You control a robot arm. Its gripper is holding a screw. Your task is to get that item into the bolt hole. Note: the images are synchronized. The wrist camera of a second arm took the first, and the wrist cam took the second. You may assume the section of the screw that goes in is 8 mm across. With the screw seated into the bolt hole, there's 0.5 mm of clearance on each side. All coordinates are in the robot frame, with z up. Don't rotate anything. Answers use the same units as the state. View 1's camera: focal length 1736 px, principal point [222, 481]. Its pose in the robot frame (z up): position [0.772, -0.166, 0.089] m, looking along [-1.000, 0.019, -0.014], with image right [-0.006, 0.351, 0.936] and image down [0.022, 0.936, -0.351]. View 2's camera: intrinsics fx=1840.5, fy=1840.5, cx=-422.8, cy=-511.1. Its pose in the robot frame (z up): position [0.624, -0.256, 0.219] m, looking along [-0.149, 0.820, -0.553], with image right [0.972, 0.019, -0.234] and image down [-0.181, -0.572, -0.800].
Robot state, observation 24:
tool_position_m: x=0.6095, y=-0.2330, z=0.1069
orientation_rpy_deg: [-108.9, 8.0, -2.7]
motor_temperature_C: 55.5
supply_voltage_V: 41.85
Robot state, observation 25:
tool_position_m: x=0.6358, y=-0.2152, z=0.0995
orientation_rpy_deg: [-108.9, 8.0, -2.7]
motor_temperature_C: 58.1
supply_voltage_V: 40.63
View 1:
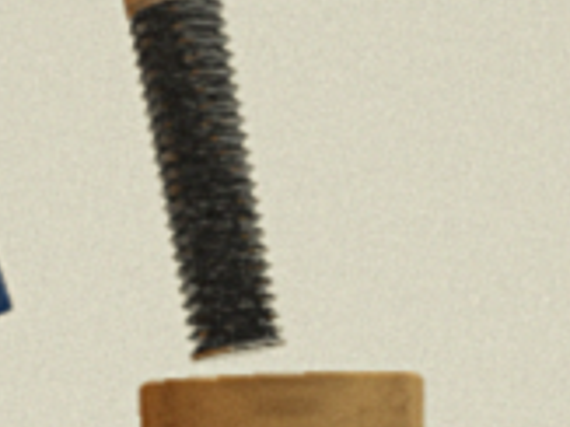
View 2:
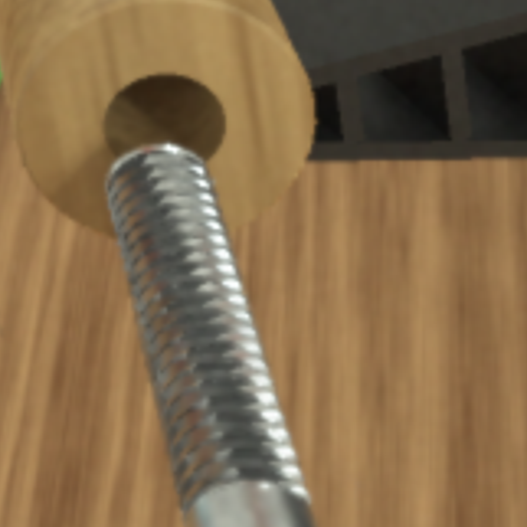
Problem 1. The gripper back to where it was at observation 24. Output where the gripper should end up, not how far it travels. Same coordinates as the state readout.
x=0.6095, y=-0.2330, z=0.1069
